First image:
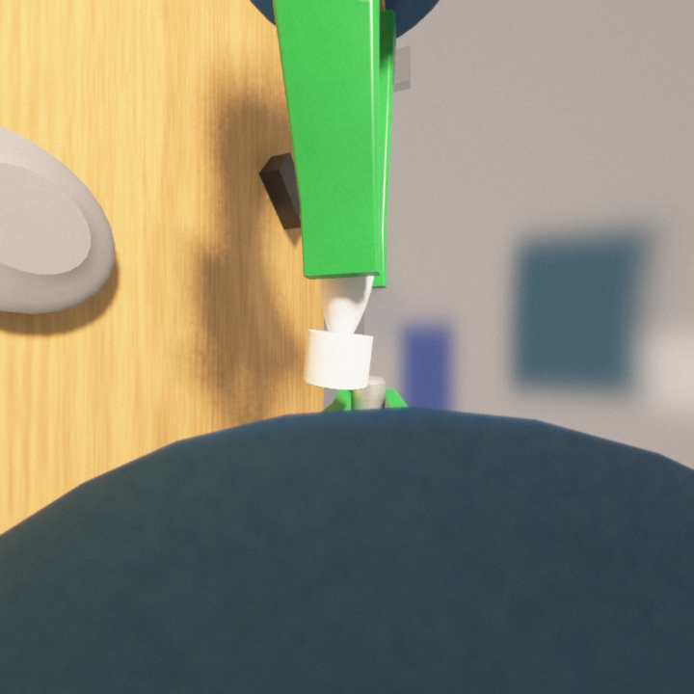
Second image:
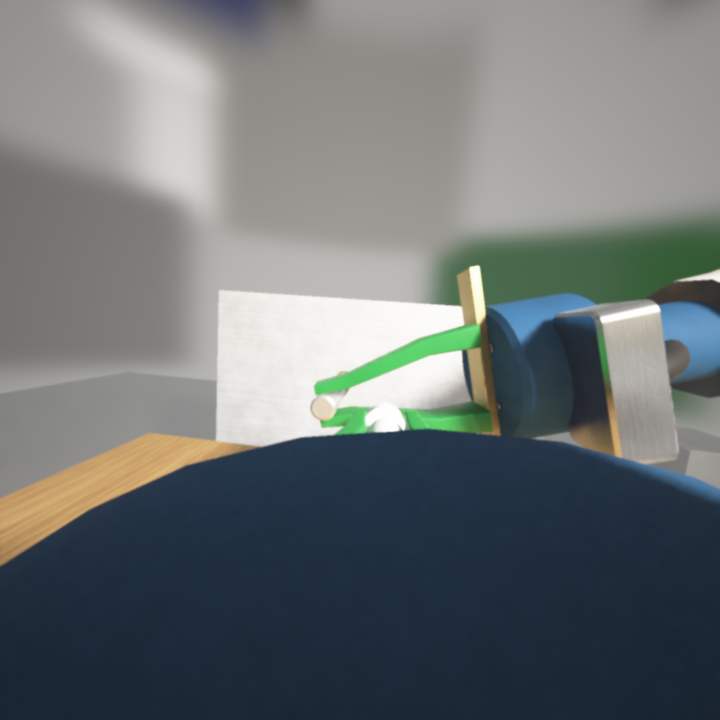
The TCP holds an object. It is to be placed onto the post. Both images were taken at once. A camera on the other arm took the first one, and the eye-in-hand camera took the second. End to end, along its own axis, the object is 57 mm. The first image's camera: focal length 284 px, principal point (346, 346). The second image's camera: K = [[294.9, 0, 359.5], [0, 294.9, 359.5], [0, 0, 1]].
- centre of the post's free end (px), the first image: (368, 378)
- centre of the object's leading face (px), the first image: (335, 382)
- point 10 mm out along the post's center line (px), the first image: (369, 354)
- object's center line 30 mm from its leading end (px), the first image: (345, 285)
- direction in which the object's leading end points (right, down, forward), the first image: [-0.11, 0.99, 0.08]
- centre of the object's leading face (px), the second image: (383, 421)
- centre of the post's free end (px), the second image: (322, 408)
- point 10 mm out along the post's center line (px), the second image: (318, 413)
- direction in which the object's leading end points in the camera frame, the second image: [0.06, 0.00, 1.00]
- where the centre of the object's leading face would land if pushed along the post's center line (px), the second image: (383, 420)
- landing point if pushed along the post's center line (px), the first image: (335, 393)
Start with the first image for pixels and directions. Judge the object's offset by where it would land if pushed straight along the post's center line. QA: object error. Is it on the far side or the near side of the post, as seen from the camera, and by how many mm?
Near side, 31.6 mm
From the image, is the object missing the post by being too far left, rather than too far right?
Yes
